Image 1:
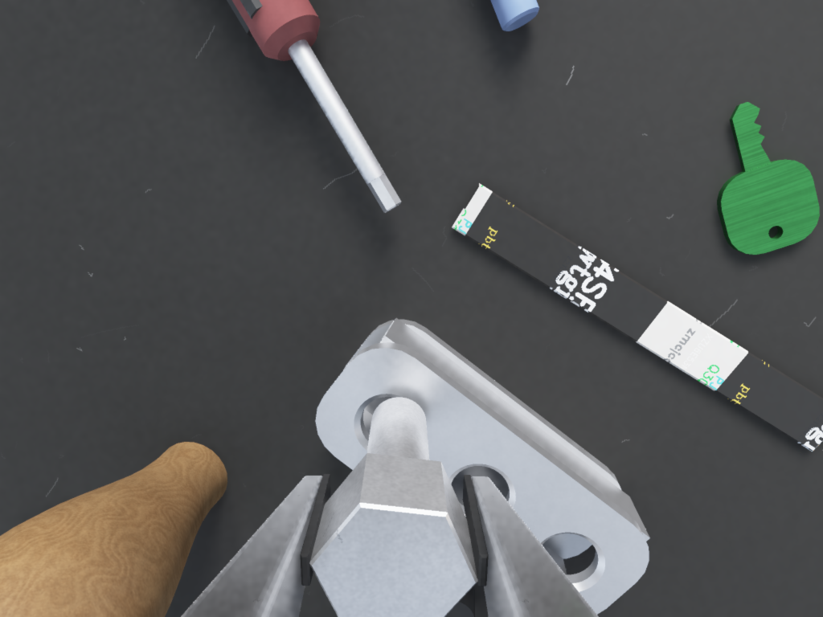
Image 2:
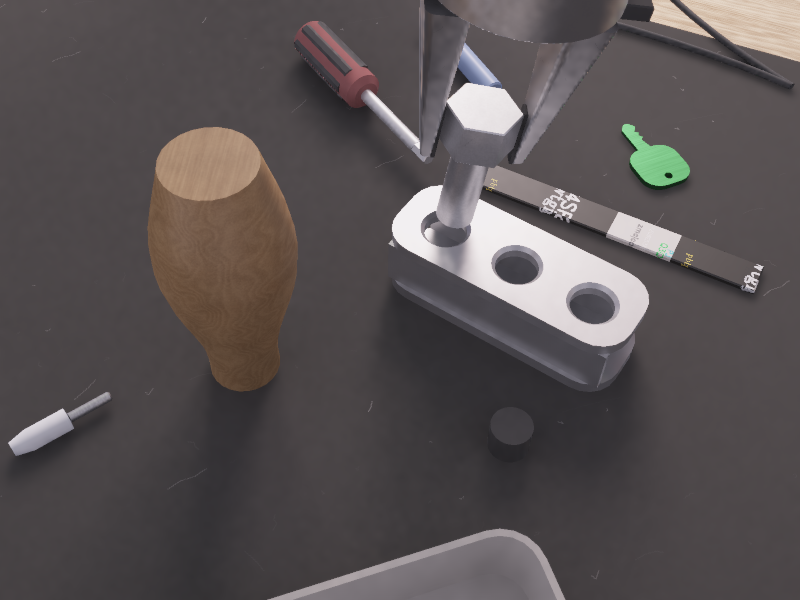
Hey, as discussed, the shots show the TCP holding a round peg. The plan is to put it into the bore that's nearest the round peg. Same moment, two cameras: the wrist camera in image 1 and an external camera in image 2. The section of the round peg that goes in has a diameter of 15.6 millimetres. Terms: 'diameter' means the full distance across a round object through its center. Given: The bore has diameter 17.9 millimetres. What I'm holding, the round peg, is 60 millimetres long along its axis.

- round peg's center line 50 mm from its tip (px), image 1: x=395, y=535
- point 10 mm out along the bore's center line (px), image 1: x=382, y=443
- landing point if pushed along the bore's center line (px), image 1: x=400, y=415
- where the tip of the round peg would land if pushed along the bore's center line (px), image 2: x=453, y=221
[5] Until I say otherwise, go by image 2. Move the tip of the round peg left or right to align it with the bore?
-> left
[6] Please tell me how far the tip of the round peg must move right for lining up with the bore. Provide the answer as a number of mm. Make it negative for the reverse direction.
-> -2.8
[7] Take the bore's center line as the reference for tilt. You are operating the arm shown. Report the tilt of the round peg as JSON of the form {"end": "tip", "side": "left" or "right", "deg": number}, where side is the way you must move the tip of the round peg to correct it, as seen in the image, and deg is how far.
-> {"end": "tip", "side": "right", "deg": 7.6}
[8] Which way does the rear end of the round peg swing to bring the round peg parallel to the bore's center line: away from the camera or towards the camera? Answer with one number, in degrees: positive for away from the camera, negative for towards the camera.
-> -1.0
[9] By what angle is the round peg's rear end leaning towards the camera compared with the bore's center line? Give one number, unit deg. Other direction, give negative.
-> -1.0
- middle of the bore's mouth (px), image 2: x=445, y=228
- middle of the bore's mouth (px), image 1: x=388, y=427
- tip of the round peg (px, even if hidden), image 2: x=453, y=217
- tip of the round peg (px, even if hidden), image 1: x=399, y=419
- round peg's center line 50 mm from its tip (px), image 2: x=479, y=128
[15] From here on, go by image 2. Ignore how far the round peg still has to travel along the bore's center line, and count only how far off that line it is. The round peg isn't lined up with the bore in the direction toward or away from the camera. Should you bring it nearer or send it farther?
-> Nearer
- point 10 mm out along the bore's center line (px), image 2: x=447, y=211
